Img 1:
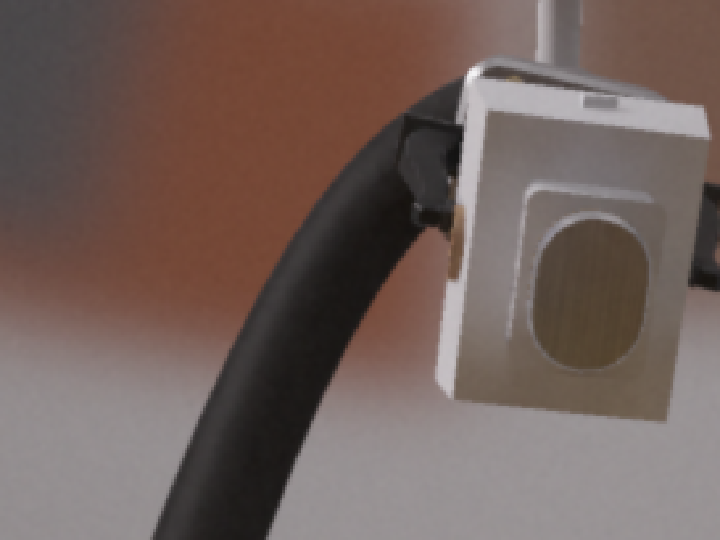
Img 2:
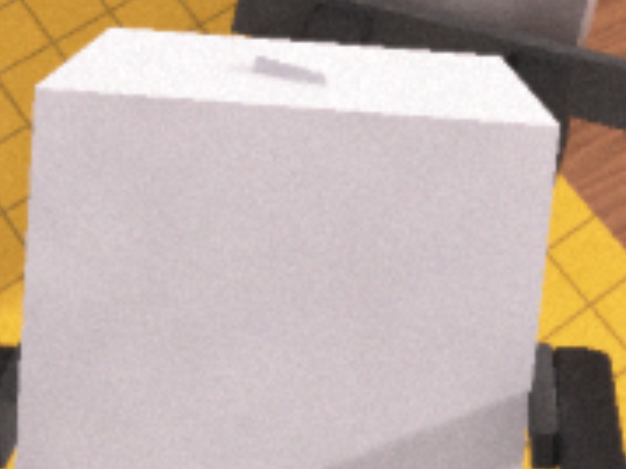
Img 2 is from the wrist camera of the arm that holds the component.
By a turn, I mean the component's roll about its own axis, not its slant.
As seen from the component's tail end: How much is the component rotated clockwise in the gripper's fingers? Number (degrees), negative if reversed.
+6
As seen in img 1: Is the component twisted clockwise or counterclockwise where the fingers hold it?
counterclockwise
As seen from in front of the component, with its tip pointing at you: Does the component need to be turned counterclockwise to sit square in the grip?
no
